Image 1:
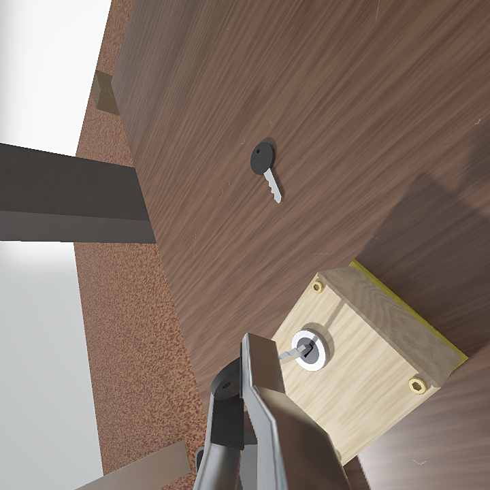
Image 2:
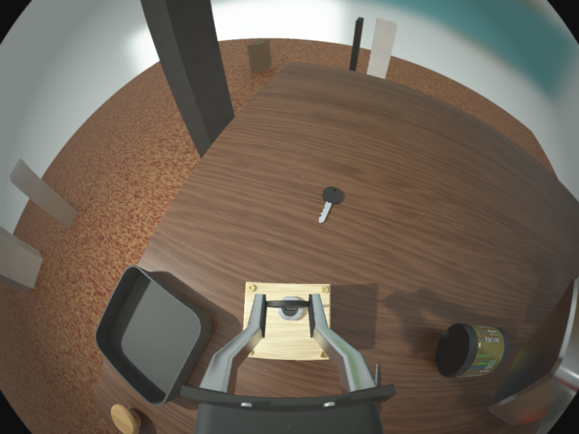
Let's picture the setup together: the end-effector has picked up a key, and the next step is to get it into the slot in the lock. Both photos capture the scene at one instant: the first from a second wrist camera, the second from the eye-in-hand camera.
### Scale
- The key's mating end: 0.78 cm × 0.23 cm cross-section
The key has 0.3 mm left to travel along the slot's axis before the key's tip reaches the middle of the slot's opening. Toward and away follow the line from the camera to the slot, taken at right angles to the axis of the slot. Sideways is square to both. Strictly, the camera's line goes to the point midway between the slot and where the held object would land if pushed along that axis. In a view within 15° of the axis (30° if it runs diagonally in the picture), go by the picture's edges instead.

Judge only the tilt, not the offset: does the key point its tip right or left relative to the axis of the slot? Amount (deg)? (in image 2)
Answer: 4 degrees right

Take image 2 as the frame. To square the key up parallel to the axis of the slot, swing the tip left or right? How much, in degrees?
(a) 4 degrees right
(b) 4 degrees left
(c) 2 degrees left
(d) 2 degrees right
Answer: b

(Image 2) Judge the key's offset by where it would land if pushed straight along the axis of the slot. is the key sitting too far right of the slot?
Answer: yes

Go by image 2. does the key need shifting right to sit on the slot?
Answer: no

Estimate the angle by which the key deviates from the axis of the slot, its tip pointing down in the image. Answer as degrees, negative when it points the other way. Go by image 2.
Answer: 4

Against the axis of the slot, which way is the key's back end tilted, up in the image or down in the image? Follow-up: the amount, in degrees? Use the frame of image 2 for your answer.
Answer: 4 degrees up

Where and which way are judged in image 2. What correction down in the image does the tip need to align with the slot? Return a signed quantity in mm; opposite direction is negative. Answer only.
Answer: 0.1
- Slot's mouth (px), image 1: [307, 350]
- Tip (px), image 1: [309, 347]
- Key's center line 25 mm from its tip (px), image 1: [274, 361]
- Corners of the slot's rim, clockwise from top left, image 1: [309, 343], [313, 347], [305, 357], [301, 353]
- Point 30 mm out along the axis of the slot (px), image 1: [269, 369]
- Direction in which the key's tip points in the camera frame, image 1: [0.78, -0.05, 0.62]
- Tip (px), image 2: [293, 308]
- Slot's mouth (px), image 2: [290, 308]
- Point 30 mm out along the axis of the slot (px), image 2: [289, 309]
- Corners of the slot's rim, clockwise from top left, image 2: [284, 306], [295, 306], [295, 310], [284, 310]
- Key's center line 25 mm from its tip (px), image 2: [290, 306]
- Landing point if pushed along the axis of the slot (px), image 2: [293, 308]
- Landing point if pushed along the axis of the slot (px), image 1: [309, 347]

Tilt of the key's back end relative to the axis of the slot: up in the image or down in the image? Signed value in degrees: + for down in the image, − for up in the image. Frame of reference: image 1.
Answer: -3
